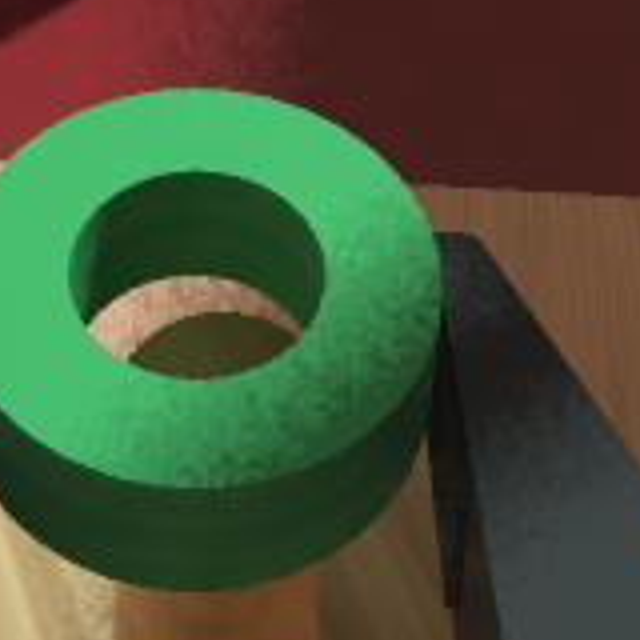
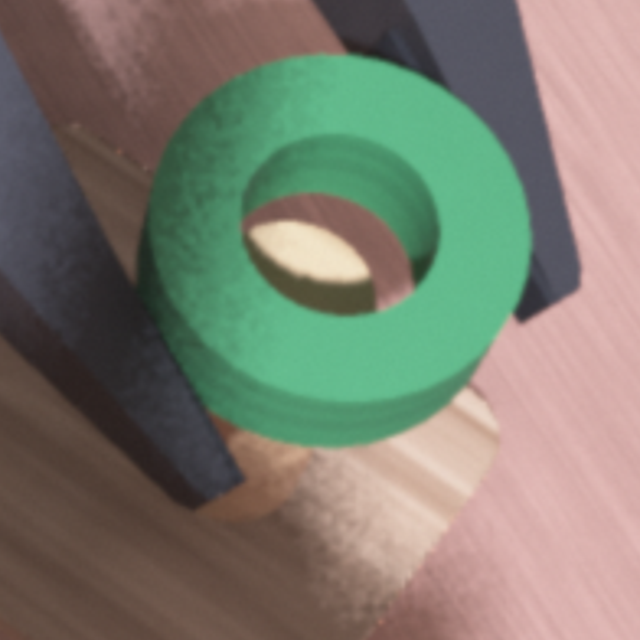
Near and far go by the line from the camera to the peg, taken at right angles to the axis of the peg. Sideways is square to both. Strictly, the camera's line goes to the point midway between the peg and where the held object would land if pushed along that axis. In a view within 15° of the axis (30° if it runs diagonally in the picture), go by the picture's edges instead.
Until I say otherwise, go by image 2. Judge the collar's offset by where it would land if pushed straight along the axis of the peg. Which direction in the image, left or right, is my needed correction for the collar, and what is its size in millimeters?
Left, 1.3 mm
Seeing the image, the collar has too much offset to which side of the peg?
The right
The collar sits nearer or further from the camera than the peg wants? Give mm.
Further, 1.5 mm.
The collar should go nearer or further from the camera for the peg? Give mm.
Nearer, 1.5 mm.
